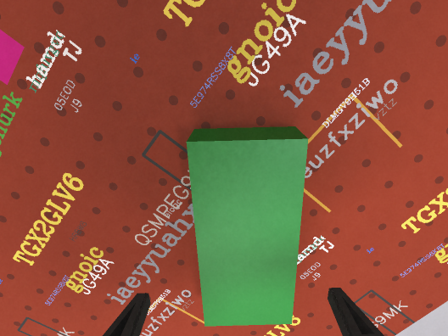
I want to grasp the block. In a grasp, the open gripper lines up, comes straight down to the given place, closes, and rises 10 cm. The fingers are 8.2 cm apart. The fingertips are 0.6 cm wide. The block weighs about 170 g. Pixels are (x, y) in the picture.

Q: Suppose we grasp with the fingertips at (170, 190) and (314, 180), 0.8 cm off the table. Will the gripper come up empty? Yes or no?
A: No
